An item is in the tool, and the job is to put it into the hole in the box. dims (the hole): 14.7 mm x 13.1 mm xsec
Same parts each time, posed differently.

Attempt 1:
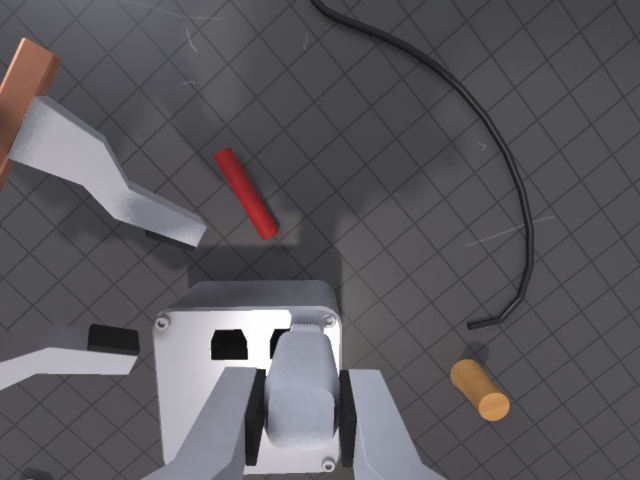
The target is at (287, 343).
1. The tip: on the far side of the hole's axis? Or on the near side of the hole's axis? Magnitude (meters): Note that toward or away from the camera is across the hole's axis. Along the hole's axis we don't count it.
Near side, 0.0045 m

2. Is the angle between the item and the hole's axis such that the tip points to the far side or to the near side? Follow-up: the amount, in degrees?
Far side, 9.3°

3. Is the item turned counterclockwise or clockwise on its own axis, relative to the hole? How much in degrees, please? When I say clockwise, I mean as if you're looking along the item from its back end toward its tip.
Clockwise, 2.6°

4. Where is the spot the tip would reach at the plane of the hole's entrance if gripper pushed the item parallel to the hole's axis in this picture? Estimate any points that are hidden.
(305, 334)

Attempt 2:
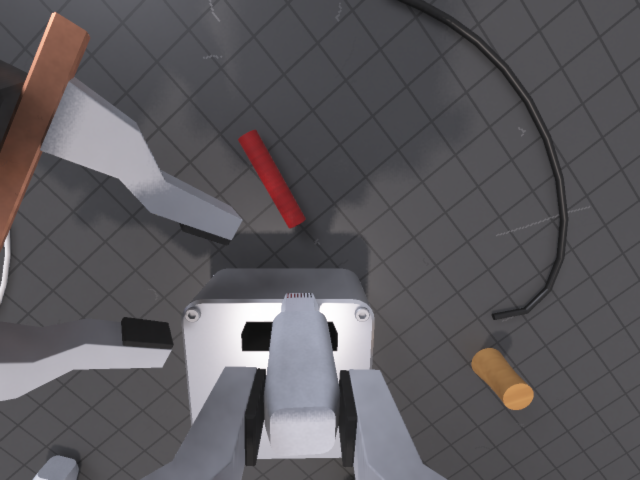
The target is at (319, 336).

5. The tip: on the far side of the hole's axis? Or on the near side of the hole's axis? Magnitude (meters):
Near side, 0.0132 m

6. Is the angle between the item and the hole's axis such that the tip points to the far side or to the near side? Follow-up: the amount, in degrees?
Near side, 3.4°

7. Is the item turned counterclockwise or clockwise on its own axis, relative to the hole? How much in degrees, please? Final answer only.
Counterclockwise, 0.1°

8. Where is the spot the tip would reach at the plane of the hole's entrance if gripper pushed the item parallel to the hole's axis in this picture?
(299, 305)
